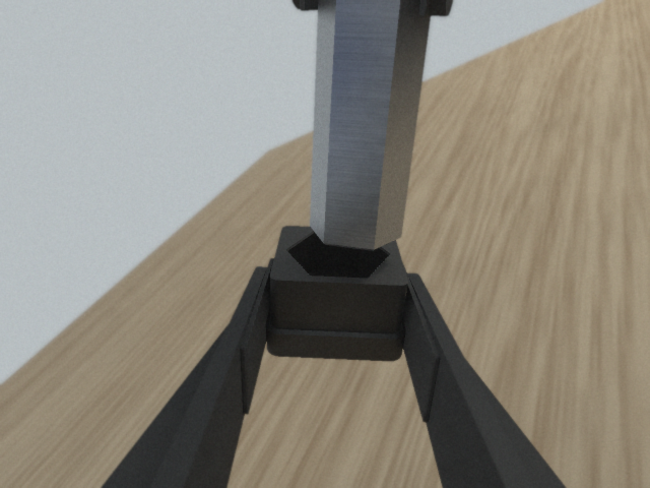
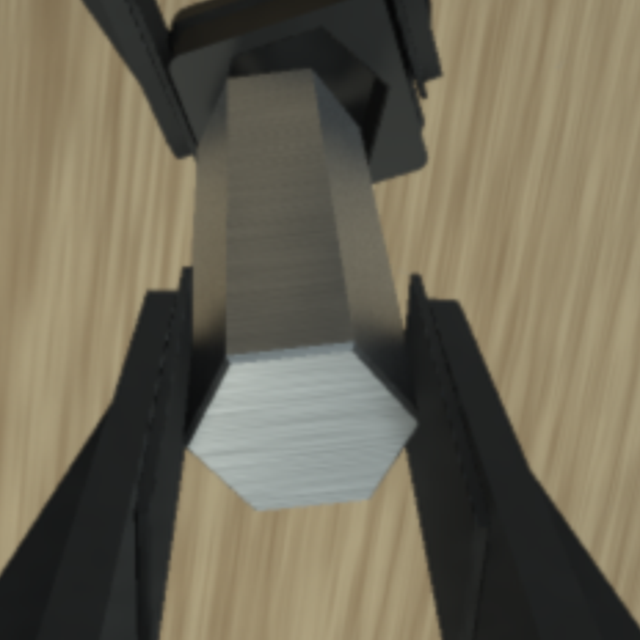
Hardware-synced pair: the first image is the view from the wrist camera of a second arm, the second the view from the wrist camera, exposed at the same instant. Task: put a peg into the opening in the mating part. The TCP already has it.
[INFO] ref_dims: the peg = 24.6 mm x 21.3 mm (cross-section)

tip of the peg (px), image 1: (354, 233)
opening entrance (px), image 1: (338, 251)
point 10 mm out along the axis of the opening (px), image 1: (340, 218)
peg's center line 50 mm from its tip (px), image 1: (372, 18)
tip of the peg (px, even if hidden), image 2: (277, 136)
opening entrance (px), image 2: (301, 114)
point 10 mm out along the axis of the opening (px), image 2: (303, 138)
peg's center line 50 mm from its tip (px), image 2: (294, 337)
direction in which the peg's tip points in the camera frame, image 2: [0.00, -0.55, 0.84]
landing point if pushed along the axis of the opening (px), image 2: (277, 122)
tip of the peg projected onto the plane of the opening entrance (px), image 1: (352, 252)
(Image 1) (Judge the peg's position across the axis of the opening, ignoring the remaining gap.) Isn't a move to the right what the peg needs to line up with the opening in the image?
No
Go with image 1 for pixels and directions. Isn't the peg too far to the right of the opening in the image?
Yes
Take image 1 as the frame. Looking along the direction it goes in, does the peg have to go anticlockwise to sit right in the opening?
Yes
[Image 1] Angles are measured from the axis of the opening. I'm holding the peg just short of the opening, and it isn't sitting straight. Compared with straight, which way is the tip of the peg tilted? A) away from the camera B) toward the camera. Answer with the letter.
B
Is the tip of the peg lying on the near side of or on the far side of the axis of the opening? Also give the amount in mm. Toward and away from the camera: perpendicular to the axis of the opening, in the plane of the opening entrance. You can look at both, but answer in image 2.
far side, 1 mm
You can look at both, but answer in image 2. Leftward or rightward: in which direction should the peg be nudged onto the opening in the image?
Rightward
